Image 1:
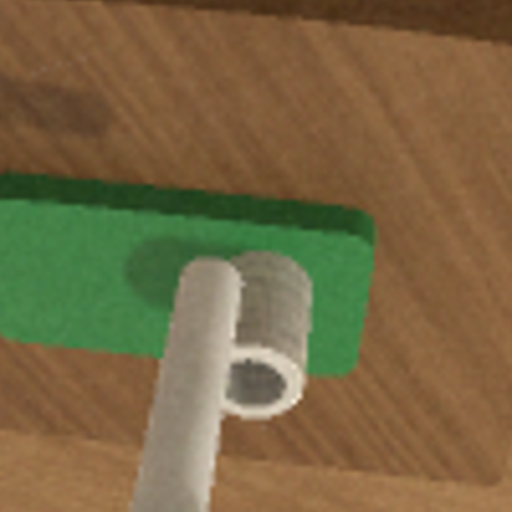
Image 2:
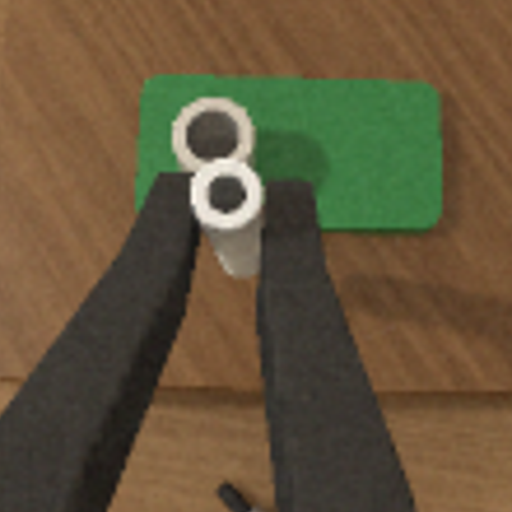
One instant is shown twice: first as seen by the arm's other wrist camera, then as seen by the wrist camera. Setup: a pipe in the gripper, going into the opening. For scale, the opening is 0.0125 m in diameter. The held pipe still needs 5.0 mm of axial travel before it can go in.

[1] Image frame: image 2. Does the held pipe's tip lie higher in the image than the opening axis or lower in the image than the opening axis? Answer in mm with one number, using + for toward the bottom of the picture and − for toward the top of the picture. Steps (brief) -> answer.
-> Leading end at (242, 255), opening at (212, 135)
Gap along the axis ≈ 5.0 mm
Pushed straight in, it lands at (243, 258)
Its miss has a component of 123.0 px toward the bottom of the picture
Scale that way ≈ 4.36 px/mm
Offset = 123.0 / 4.36 = 28.2 mm
So: 28.2
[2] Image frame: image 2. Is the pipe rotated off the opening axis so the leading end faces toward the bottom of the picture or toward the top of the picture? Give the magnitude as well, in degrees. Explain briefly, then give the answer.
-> Leading end at (242, 255)
50 mm back along its center line: (235, 228)
If it were straight, that would be at (237, 209)
The difference has a component of 18.5 px toward the bottom of the picture
At about 5.68 px/mm, that's 18.5 / 5.68 = 3.3 mm
Its tail end leans asin(3.3 / 50) = 4° that way, so its leading end points toward the top of the picture
So: 4° up
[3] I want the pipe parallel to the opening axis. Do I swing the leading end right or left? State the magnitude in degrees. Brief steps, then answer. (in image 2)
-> Leading end at (242, 255)
50 mm back along its center line: (235, 228)
If it were straight, that would be at (237, 209)
The difference has a component of 1.3 px left
At about 5.79 px/mm, that's 1.3 / 5.79 = 0.2 mm
Its tail end leans asin(0.2 / 50) = 0° that way
So: 0°
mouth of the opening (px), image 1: (251, 384)
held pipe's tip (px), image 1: (211, 282)
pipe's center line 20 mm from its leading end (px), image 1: (195, 365)
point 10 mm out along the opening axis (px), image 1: (245, 425)
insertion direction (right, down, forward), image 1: [0.12, -0.71, 0.69]
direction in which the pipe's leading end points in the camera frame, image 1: [0.12, -0.66, 0.74]
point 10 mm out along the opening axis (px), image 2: (210, 123)
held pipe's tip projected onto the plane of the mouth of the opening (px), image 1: (214, 261)
